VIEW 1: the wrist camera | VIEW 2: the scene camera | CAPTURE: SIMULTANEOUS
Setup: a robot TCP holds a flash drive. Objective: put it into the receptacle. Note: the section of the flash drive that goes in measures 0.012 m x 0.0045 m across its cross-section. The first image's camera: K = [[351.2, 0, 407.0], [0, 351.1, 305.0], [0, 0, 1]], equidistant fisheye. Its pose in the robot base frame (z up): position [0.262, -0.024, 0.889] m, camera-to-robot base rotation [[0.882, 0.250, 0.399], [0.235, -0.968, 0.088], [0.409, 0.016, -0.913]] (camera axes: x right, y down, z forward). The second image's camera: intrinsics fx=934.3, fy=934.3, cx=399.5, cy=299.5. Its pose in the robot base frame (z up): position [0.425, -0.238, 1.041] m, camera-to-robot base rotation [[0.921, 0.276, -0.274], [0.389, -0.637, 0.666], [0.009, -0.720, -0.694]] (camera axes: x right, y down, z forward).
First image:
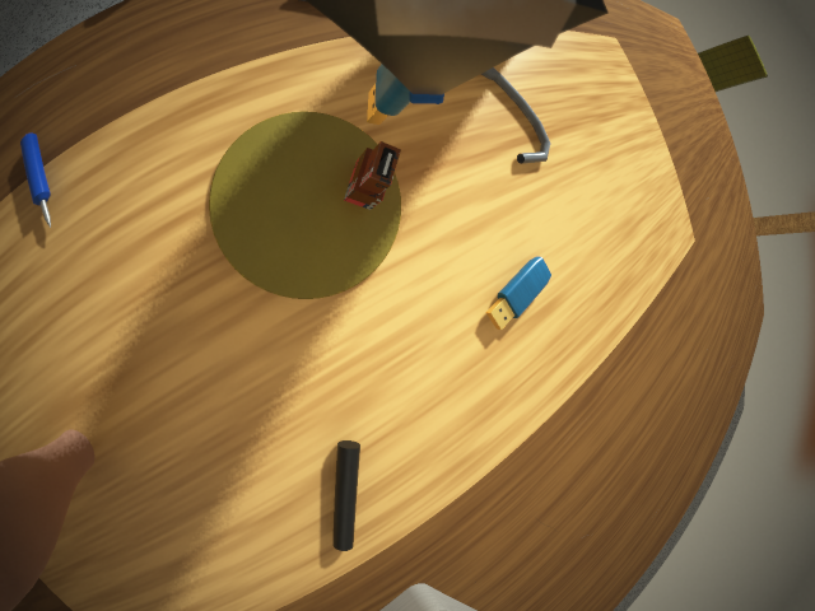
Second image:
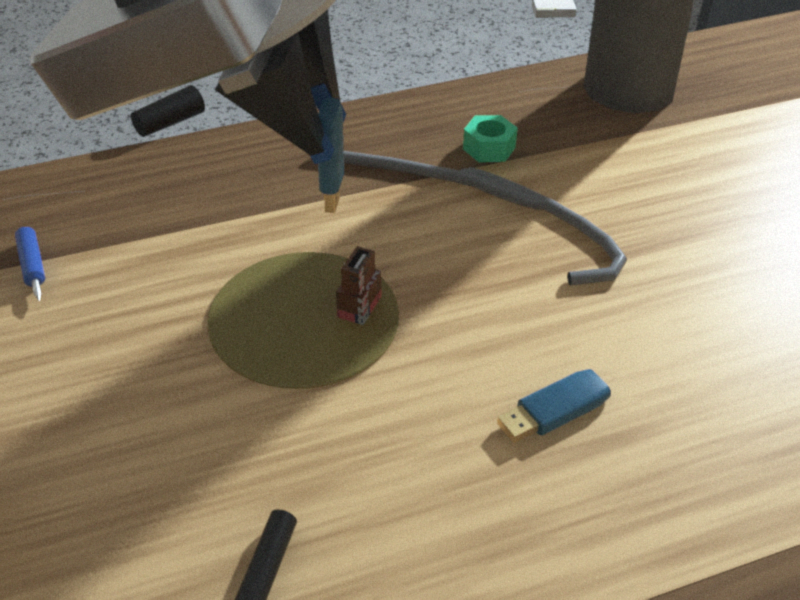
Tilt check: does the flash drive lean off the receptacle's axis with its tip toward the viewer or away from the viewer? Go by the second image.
Away
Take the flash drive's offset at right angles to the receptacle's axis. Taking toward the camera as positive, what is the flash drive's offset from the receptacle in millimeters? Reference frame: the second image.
-12.1 mm
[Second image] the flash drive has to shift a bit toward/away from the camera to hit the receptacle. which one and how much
toward, 12.1 mm
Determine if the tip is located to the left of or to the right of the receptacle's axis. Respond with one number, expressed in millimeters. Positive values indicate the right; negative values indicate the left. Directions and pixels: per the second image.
-10.1
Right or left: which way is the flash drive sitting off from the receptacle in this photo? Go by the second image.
left
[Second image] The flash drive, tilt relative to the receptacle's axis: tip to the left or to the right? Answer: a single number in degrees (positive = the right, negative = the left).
-0.7
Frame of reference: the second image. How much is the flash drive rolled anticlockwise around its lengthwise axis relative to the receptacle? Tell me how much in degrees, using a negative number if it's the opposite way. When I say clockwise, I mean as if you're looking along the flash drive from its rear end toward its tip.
14.5
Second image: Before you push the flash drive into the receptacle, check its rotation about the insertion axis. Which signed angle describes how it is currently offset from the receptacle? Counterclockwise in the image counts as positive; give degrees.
+14.5°
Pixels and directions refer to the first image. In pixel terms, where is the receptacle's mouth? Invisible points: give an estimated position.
x=386, y=162
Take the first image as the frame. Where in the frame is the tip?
x=374, y=108
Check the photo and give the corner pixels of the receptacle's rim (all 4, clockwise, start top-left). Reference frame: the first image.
x=384, y=146, x=396, y=151, x=387, y=178, x=375, y=174
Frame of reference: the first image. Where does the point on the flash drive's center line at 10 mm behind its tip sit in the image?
x=385, y=93
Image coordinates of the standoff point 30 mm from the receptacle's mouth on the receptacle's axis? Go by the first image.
x=421, y=129
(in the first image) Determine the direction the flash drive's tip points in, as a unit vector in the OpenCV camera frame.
[-0.42, -0.04, 0.90]
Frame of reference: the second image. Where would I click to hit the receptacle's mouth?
x=358, y=259
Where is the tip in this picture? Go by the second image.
x=332, y=204
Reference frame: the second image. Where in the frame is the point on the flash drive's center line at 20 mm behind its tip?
x=331, y=166
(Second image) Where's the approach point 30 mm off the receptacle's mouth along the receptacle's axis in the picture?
x=356, y=204
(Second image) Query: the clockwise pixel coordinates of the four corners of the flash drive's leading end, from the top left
x=330, y=195, x=340, y=196, x=335, y=213, x=324, y=212
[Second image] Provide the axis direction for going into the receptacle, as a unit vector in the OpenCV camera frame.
[-0.01, 0.72, 0.69]
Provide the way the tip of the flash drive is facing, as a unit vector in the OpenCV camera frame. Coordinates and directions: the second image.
[-0.02, 0.70, 0.71]
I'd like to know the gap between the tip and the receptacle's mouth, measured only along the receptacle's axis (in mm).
21.2 mm
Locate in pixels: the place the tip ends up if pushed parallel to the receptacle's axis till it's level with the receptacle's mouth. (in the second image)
x=334, y=241
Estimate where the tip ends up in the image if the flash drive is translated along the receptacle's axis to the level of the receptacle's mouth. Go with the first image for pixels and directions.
x=355, y=135
